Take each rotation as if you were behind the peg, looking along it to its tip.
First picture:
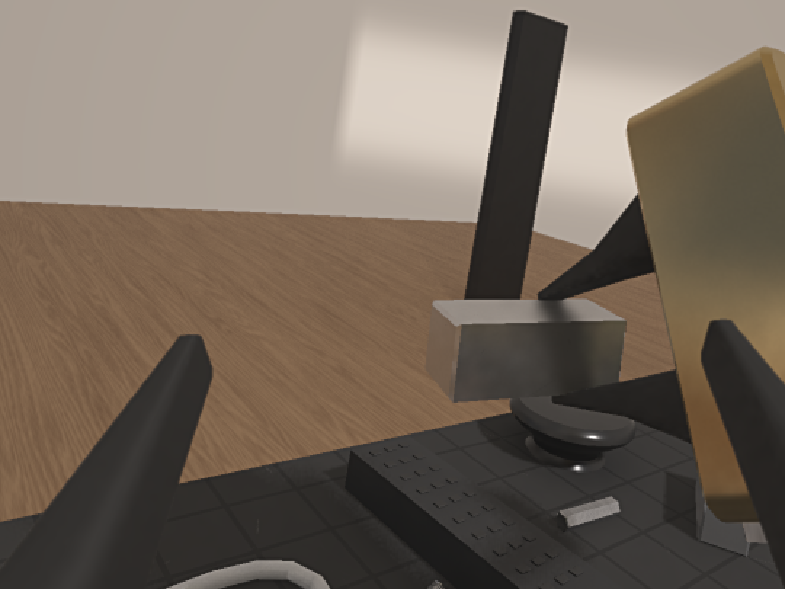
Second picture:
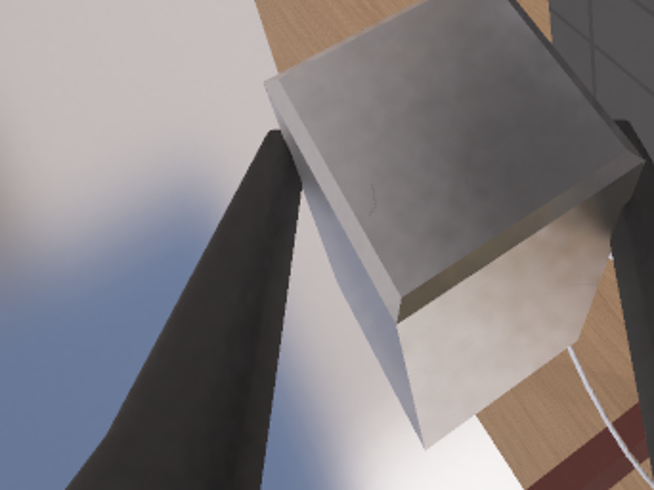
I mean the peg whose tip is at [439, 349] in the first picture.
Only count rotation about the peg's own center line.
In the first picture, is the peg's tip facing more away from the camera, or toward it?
toward
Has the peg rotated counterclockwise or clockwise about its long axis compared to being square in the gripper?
counterclockwise
